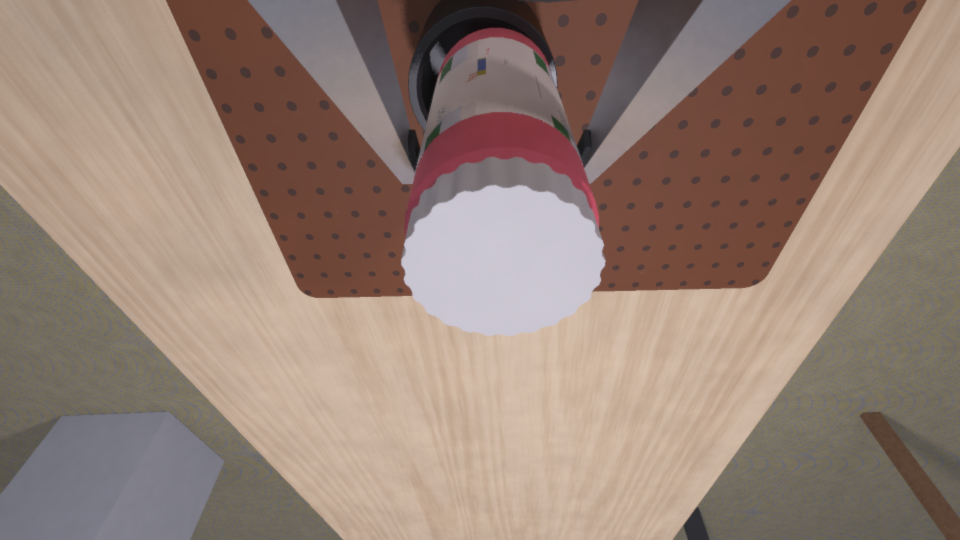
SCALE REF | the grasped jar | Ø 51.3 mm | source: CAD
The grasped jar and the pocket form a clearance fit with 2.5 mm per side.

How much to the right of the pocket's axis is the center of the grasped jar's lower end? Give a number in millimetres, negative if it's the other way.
5.3

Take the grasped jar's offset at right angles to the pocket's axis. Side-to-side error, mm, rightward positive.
5.3 mm

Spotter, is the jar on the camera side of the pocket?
Yes

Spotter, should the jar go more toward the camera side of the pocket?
No

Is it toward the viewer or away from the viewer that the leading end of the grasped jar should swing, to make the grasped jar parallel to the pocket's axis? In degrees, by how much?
0°

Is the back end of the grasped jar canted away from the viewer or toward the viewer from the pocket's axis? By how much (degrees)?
0°

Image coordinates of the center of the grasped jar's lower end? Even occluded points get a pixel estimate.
(494,90)

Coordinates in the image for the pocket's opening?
(482,92)

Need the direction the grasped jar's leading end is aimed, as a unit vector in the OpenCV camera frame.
[0.01, -0.68, 0.74]

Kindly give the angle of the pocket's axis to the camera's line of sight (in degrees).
20

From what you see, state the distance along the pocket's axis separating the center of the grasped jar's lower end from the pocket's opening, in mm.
1.3

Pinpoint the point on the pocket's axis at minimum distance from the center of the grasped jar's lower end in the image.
(482,93)

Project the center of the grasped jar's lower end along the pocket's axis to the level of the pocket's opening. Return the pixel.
(494,89)
